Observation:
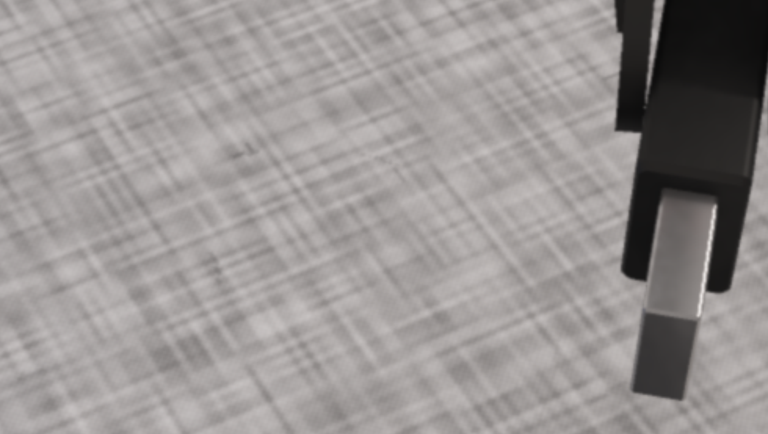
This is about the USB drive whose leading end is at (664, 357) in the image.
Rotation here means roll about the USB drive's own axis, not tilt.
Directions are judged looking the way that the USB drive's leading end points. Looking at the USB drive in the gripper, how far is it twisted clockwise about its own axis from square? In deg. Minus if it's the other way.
-2
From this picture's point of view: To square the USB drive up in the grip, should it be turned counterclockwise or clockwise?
counterclockwise
